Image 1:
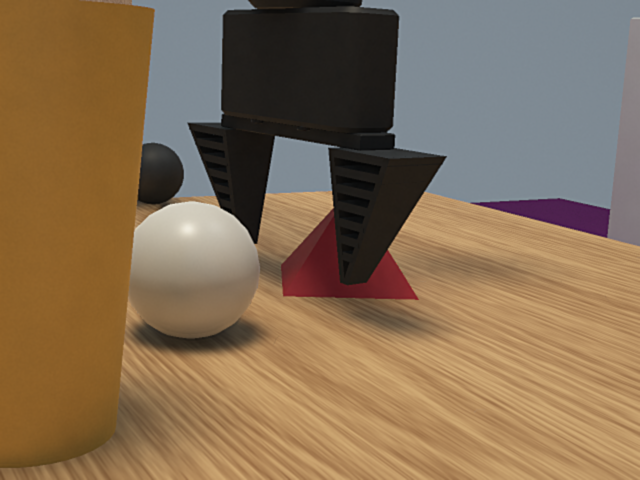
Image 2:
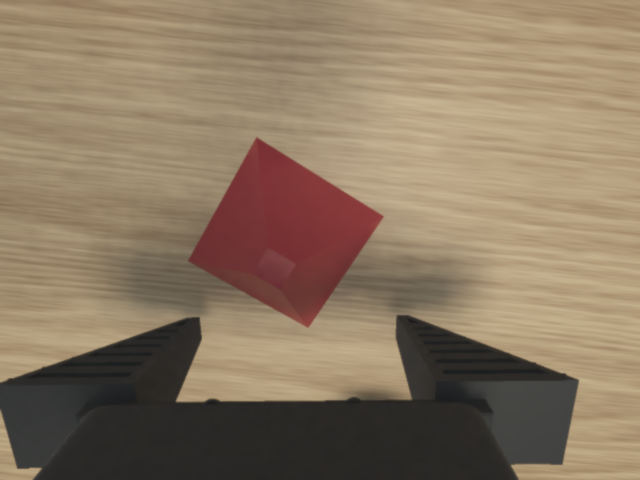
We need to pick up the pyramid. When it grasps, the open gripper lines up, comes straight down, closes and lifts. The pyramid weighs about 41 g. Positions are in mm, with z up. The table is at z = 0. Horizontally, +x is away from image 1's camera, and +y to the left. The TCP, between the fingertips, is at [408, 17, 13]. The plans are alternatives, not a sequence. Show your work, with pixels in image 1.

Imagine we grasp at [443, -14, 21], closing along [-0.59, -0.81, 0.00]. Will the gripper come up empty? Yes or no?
Open fingertips: [299, 220] and [437, 244]
Their height above the table: 21 mm
Way in: clear.
The fingers overlap it by 10 mm from their tips.
They meet a corner or a slope.
That's too steep for friction to hold.
Answer: Yes

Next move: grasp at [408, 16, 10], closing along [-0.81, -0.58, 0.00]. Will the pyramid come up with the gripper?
Open fingertips: [248, 251] and [349, 288]
Their height above the table: 10 mm
Way in: clear.
The fingers overlap it by 3 mm from their tips.
They meet a corner or a slope.
That's too steep for friction to hold.
Answer: No.

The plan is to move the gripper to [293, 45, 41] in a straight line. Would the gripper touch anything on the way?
Path of the gripper's tip: [295, 261] to [190, 253]
Height above the table: 13 mm to 41 mm
After 76 mm, a finger hits the ball at [176, 238].
Answer: Yes.

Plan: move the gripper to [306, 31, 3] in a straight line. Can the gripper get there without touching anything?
Path of the gripper's tip: [295, 261] to [239, 364]
Height above the table: 13 mm to 3 mm
After 69 mm, a finger hits the ball at [191, 252].
Answer: No
